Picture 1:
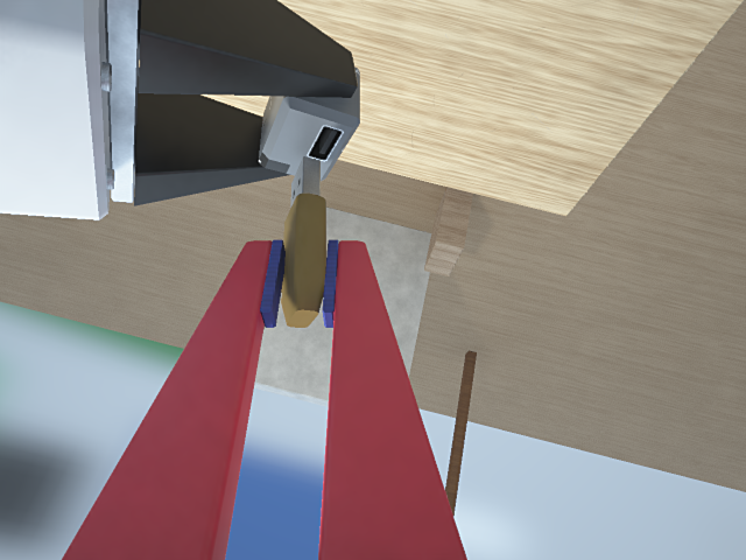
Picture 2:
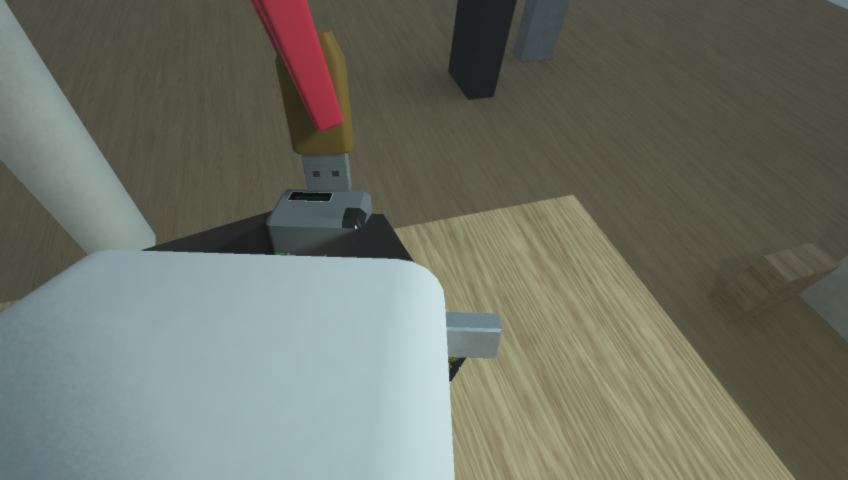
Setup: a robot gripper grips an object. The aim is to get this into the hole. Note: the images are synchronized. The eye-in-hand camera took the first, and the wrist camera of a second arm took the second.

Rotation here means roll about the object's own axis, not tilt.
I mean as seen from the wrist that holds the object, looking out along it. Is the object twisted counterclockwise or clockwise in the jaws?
Clockwise

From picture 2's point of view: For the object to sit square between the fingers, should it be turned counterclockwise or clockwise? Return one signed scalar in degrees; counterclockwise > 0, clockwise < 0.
23

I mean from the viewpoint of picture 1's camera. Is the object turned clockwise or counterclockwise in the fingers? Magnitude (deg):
Clockwise, 23 degrees

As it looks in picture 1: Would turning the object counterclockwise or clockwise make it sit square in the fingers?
Counterclockwise
